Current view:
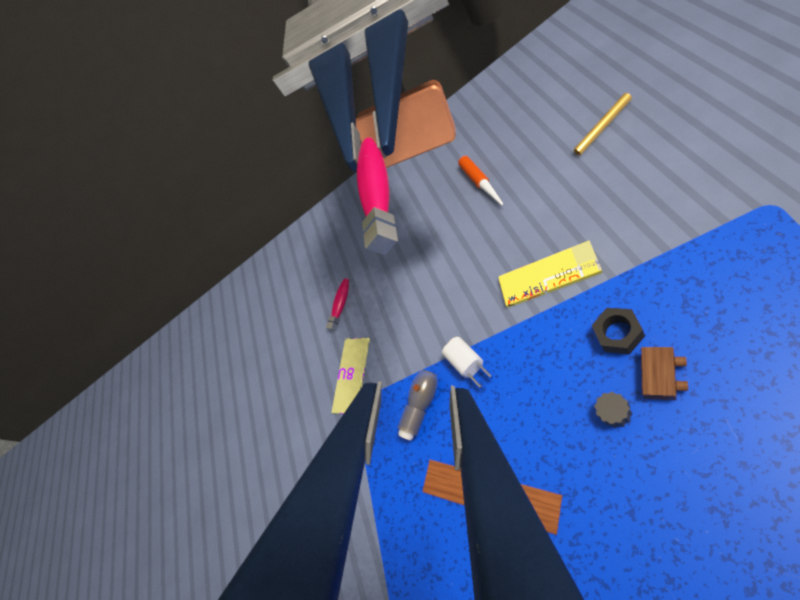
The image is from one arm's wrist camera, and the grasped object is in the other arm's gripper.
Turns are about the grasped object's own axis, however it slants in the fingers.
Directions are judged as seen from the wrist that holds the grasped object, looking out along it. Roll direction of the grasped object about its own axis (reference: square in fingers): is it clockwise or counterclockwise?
clockwise
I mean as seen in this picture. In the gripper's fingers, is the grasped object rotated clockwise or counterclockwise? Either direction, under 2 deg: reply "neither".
counterclockwise
